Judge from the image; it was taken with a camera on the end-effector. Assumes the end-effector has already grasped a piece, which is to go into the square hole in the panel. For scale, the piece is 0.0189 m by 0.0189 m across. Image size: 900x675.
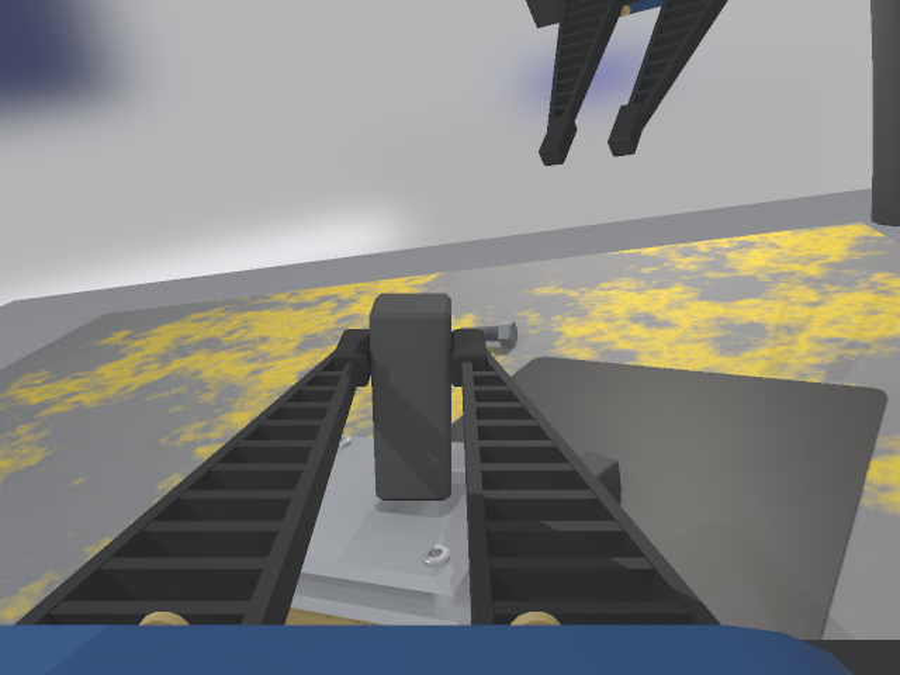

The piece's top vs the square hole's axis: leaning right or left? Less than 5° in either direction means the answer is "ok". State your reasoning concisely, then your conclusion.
Leading end at [414, 483]
30 mm back along its center line: [412, 376]
If it were straight, that would be at [392, 378]
The difference has a component of 20.5 px right
At about 4.06 px/mm, that's 20.5 / 4.06 = 5.0 mm
Its top leans asin(5.0 / 30) = 10° that way, so its leading end points left
=> Right
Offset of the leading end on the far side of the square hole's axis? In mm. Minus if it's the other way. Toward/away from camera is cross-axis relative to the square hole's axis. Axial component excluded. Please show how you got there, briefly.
Leading end at [414, 483], square hole at [425, 489]
Gap along the axis ≈ 4.7 mm
Pushed straight in, it lands at [418, 498]
Its miss has a component of 7.0 px towards the camera
Scale that way ≈ 2.0 px/mm
Offset = 7.0 / 2.0 = 3.5 mm
=> -3.5
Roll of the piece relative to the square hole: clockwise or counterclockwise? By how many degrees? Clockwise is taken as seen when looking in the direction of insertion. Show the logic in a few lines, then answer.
Across its leading end, its midline runs from [383, 483] to [446, 483]
Matched to the square hole, that would run from [387, 476] to [443, 489]
So it's rolled about 23° counterclockwise
=> Counterclockwise, 23°
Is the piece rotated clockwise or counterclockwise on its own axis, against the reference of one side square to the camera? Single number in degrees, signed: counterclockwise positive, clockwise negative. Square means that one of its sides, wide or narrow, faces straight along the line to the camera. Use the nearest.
-3
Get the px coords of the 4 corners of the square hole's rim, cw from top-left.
[407, 465], [476, 471], [446, 517], [371, 509]
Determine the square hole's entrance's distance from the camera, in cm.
19.4 cm
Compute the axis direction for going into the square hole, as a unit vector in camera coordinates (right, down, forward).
[0.17, 0.93, 0.33]
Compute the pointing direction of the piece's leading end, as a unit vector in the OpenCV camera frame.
[0.00, 0.94, 0.33]
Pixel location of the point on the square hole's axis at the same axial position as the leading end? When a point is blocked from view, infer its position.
[422, 474]
